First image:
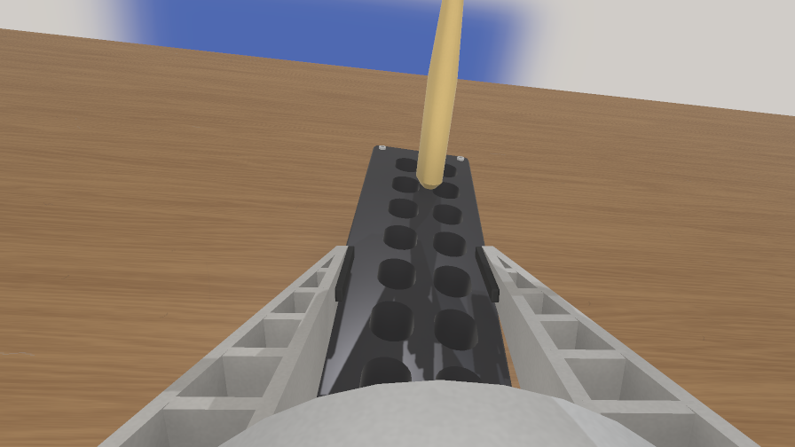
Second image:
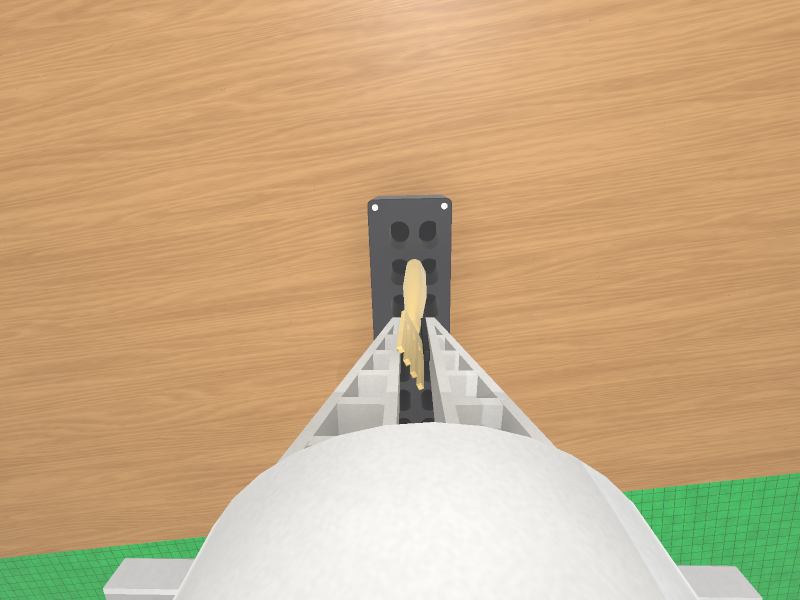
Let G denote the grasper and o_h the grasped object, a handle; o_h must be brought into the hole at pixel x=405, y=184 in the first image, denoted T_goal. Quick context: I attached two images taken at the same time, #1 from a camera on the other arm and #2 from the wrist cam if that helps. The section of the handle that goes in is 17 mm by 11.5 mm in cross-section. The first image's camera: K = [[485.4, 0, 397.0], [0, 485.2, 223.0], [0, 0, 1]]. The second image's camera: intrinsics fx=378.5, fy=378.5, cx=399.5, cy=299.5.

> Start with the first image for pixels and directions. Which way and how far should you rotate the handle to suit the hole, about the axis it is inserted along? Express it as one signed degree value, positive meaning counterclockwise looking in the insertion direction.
-25°
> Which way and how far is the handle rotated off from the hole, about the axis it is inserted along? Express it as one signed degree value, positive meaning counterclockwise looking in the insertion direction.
+25°
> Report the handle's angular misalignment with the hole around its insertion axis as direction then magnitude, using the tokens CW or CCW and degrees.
CCW 25
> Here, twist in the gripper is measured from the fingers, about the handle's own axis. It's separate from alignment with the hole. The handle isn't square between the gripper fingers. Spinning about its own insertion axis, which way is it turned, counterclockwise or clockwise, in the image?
counterclockwise
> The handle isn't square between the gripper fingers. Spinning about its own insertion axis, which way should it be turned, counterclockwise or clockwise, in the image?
clockwise
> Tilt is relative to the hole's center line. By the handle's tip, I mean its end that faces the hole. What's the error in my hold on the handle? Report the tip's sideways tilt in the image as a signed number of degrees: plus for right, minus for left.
2°
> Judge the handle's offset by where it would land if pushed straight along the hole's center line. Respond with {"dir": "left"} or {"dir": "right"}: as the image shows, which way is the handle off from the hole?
{"dir": "right"}
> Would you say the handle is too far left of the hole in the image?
No
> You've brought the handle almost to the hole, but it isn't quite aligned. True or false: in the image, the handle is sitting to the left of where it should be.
False
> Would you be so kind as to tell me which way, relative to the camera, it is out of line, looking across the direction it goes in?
Away from the camera
